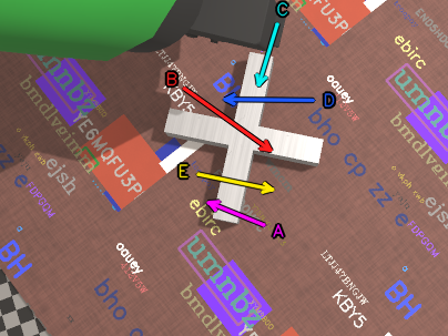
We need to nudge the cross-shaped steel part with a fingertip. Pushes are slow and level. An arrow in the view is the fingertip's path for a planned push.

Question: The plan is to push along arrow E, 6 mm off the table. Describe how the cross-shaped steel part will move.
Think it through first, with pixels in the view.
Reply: The push goes from (198, 174) to (272, 189).
In the view, it goes mostly right.
The center of mass is at (244, 137).
The push's line passes below the center of mass.
Pushing right, below the center of mass, turns it counterclockwise.
Answer: It slides, and turns counterclockwise by about 40° (seen from above).
